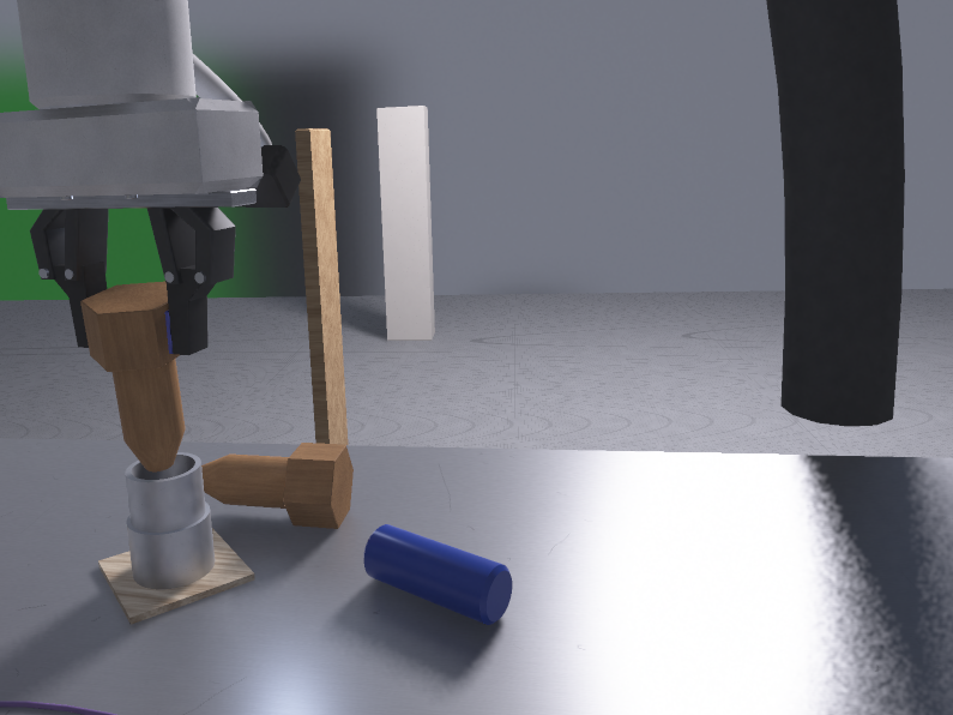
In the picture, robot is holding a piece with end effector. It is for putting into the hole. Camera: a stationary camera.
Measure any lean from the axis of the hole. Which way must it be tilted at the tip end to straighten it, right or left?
left

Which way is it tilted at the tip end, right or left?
right

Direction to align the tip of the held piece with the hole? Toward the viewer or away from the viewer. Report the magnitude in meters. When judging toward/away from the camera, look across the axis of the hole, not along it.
Away, 0.001 m

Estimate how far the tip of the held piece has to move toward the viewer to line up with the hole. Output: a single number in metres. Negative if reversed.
-0.001

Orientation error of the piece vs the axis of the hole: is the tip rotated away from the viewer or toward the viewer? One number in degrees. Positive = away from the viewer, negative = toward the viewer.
8

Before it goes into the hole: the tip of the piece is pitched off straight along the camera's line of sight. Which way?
Away from the lens

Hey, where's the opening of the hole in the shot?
(163, 466)

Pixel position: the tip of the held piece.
(159, 464)

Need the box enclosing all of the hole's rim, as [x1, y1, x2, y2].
[131, 454, 195, 479]

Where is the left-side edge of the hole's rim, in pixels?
(131, 471)

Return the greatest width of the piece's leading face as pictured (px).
30 px

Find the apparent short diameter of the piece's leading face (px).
14 px

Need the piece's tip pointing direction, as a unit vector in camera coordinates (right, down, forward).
[0.04, 0.94, 0.34]

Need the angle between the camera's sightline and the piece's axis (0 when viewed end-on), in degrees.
60°

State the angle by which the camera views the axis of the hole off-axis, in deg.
68°

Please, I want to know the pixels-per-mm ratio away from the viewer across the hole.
0.8

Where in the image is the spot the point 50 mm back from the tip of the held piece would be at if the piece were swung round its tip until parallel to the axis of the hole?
(148, 362)

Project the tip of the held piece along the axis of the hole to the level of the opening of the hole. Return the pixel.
(160, 468)
